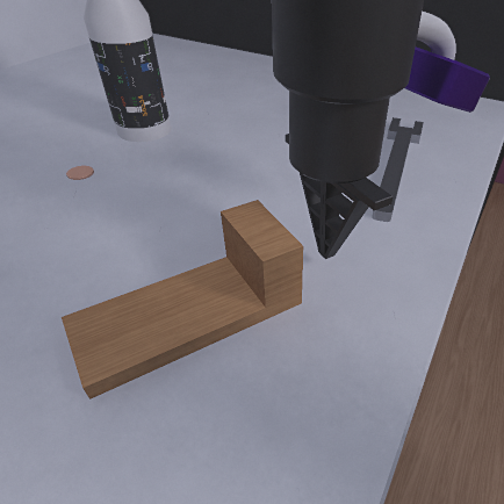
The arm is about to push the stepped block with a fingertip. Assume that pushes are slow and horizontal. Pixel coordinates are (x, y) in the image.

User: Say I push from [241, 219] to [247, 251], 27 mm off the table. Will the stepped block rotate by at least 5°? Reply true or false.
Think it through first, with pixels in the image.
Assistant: In the image, it goes mostly down.
The center of mass is at [218, 286]. Projected to the push's height, it's at [216, 273].
The push's line passes right of the center of mass.
Pushing down, right of the center of mass, turns it clockwise.
Answer: true
